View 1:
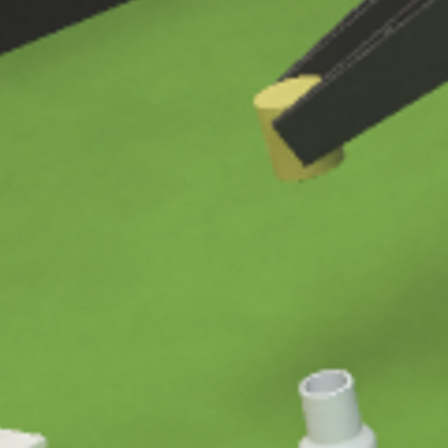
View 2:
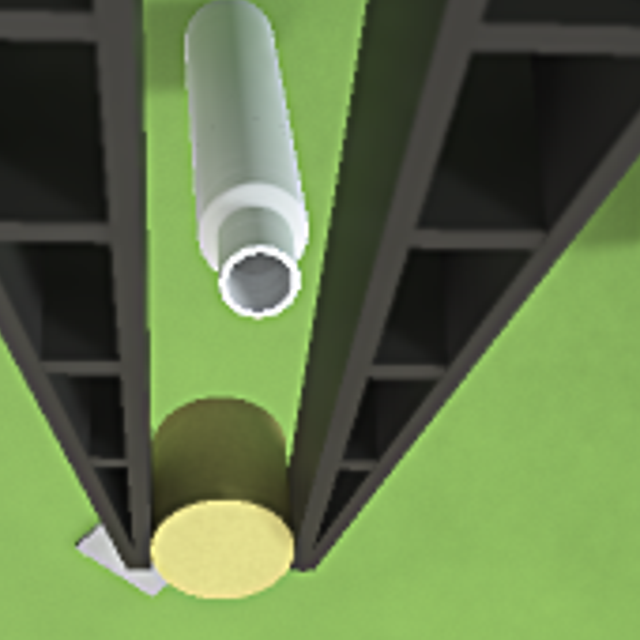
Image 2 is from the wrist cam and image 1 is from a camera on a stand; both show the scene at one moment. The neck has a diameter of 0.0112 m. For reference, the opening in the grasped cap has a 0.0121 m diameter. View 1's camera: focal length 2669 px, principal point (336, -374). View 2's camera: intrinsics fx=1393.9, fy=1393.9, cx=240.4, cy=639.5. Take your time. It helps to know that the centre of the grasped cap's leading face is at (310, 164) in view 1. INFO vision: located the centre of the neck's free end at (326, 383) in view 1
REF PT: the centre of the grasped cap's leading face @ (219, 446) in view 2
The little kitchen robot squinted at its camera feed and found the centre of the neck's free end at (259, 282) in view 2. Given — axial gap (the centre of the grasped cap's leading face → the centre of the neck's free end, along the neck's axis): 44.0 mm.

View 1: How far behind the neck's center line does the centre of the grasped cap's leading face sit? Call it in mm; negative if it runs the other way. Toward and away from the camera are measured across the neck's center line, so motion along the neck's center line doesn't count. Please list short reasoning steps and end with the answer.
View 1: leading end at (310, 164), neck at (326, 383)
View 2: leading end at (219, 446), neck at (259, 282)
Let g be the gap along the axis, d the offset away from view 1's camera, and s the offset to the right in view 1
s ≈ 4.8 mm
In view 1 it looks 42.9 mm out along the axis: 0.89 g + 0.45 d = 42.9
In view 2 it looks -6.8 mm across the axis (right is positive): -0.98 d + 0.21 s = -6.8
Solving: g = 44.2 mm, d = 8.0 mm
=> 8.0

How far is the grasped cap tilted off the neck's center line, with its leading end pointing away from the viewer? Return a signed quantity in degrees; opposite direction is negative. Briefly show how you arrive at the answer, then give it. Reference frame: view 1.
If it were straight, the grasped cap would be seen about 67° from end-on
It's seen about 69° from end-on
Its tail end leans 69 - 67 = 2° away from the viewer, so its leading end points toward the viewer
=> -2

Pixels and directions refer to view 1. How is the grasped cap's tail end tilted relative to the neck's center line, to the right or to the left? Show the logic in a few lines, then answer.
Leading end at (310, 164)
10 mm back along its center line: (297, 120)
If it were straight, that would be at (301, 119)
The difference has a component of 4.5 px to the left
At about 4.9 px/mm, that's 4.5 / 4.9 = 0.9 mm
Its tail end leans asin(0.9 / 10) = 5° that way, so its leading end points to the right
=> left
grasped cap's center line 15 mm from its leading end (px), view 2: (222, 543)
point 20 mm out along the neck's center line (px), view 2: (270, 365)
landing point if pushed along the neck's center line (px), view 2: (204, 248)
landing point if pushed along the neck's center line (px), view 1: (345, 360)

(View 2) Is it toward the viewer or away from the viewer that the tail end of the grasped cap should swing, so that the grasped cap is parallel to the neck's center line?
toward

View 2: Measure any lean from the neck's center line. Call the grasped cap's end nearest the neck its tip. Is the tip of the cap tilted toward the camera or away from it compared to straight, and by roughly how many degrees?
Toward the camera, 5°
